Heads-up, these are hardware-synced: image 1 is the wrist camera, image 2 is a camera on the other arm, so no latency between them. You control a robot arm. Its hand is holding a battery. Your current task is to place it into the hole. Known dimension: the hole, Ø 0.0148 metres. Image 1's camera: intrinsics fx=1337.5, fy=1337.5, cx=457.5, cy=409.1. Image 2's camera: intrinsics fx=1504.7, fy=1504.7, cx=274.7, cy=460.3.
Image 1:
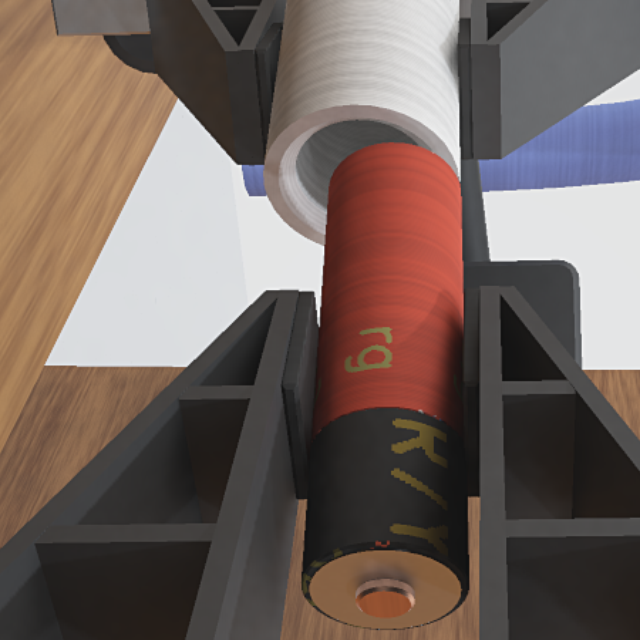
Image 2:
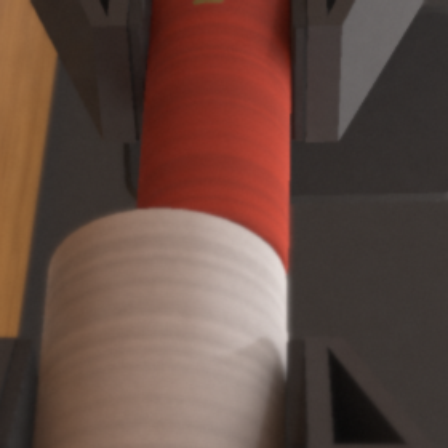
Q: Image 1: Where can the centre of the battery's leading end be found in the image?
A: (394, 191)

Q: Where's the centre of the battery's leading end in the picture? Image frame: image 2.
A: (210, 267)

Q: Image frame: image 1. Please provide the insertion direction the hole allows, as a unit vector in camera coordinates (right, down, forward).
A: [0.00, -0.78, 0.63]

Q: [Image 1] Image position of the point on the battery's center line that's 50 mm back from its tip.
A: (385, 591)

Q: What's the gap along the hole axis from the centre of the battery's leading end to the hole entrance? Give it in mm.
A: 2.4 mm

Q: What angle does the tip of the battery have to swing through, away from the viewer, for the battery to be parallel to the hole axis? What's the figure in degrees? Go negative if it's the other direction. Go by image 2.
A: 0

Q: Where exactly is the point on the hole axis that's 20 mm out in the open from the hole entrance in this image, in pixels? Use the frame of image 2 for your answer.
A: (175, 115)

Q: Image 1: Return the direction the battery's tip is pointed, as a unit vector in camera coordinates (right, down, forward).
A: [-0.01, -0.78, 0.63]

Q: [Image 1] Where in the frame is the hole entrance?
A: (361, 183)

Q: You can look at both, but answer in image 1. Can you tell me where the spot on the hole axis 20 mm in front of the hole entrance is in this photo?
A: (352, 317)

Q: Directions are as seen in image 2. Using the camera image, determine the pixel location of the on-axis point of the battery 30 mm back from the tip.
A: (220, 28)

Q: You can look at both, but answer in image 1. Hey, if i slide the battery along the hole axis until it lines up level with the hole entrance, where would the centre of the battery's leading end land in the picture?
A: (395, 176)

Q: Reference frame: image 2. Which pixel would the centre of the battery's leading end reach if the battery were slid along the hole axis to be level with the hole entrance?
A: (209, 288)

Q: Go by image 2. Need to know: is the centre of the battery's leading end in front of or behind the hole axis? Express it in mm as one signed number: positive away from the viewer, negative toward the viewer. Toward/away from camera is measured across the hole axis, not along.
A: 0.6

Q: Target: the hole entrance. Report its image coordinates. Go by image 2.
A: (167, 283)

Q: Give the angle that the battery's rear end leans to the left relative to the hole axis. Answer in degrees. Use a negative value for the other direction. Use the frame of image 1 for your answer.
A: -1
